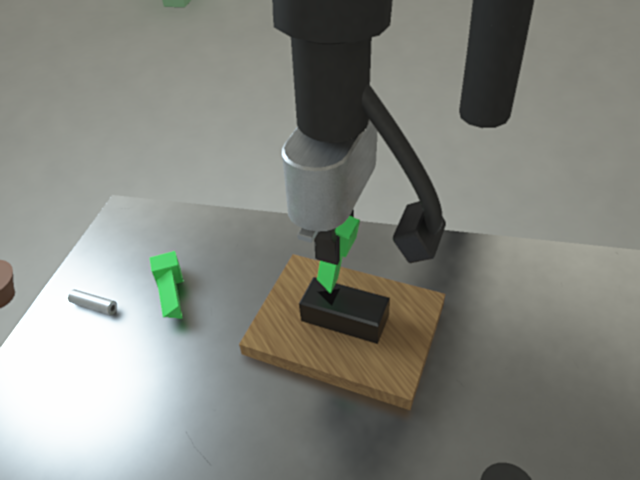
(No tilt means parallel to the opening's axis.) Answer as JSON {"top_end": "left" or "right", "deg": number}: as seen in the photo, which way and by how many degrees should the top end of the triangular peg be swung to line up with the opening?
{"top_end": "left", "deg": 10}

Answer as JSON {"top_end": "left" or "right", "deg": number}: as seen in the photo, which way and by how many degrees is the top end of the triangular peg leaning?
{"top_end": "right", "deg": 10}

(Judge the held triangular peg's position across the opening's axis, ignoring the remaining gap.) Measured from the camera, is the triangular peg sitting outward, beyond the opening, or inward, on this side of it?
Outward

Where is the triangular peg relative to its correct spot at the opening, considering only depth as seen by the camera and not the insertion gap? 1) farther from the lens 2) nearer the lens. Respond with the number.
1

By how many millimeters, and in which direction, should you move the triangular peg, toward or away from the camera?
6 mm toward the camera
